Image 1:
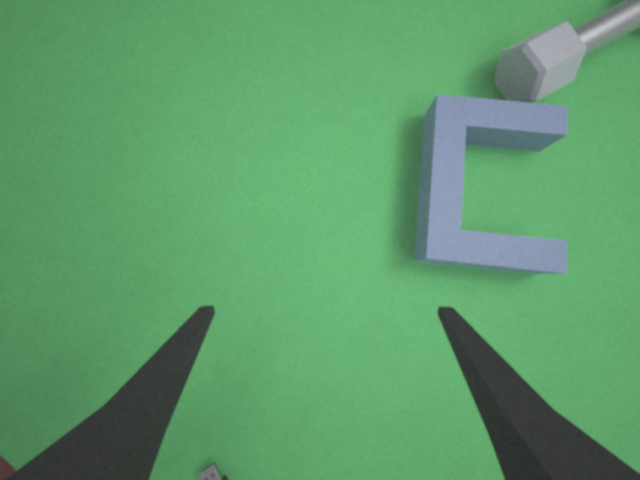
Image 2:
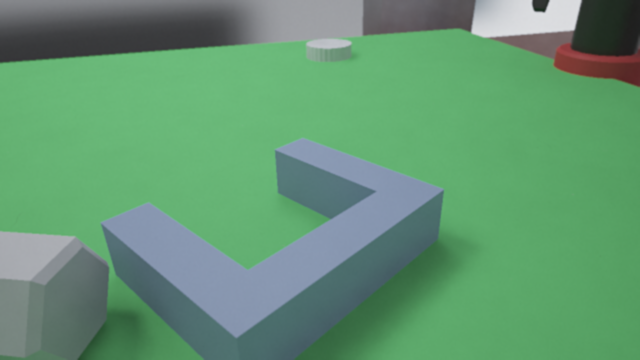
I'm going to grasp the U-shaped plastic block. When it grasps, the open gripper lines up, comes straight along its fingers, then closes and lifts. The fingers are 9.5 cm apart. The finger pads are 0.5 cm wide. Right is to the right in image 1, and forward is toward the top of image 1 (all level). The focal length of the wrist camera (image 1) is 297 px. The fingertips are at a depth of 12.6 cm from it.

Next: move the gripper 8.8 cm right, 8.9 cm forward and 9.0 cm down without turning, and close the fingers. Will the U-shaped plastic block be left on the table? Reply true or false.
false

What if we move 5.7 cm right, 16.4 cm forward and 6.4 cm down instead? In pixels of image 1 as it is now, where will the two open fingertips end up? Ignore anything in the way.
(337, 65) and (472, 63)

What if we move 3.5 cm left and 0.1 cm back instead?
(133, 312) and (355, 312)

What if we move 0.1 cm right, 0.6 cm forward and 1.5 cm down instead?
(228, 293) and (427, 293)

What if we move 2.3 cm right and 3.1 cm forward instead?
(268, 236) and (486, 236)
